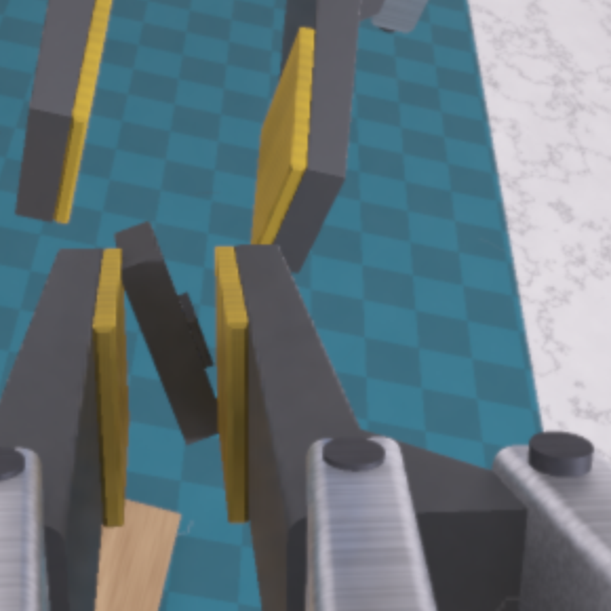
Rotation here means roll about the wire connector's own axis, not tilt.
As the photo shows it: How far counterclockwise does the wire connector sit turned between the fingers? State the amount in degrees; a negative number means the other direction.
18
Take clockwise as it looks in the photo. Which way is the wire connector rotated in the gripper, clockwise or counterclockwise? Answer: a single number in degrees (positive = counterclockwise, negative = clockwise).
18
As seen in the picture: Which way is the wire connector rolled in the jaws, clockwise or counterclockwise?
Counterclockwise
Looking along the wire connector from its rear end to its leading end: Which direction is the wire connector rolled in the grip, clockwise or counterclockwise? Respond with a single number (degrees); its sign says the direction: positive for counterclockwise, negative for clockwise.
18
